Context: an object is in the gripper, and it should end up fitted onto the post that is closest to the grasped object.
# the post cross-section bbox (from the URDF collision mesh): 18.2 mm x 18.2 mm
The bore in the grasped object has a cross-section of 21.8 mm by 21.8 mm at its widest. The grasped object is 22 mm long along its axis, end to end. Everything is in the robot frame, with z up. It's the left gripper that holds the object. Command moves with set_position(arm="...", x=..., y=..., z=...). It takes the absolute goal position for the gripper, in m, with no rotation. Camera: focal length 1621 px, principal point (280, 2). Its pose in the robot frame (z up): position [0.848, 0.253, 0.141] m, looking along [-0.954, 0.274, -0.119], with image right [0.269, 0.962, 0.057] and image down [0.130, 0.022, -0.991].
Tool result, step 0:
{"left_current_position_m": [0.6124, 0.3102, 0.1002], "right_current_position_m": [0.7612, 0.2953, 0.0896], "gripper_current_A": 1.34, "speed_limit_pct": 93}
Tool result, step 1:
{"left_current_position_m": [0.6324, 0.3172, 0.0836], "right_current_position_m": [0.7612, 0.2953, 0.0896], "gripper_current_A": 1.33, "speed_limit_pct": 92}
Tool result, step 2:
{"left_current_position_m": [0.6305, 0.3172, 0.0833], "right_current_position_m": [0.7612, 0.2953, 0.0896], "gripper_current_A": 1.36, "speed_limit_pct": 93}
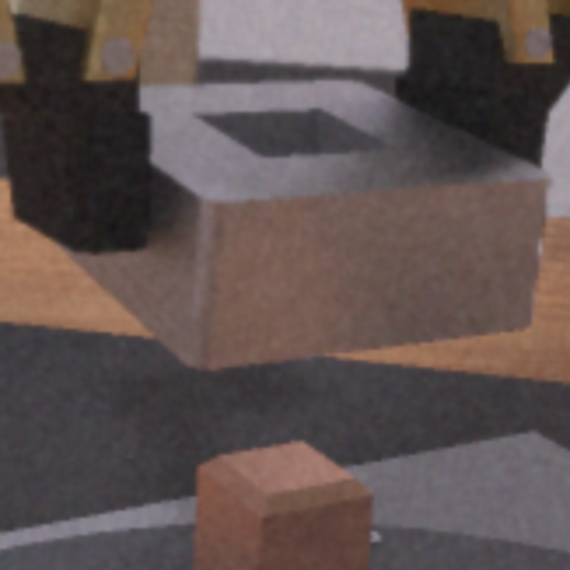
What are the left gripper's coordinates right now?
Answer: [0.6305, 0.3172, 0.0833]
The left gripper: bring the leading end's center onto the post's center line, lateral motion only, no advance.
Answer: set_position(arm="left", x=0.6368, y=0.3180, z=0.0833)
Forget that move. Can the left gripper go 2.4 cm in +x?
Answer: set_position(arm="left", x=0.6545, y=0.3172, z=0.0833)
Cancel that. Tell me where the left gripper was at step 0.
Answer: [0.6124, 0.3102, 0.1002]
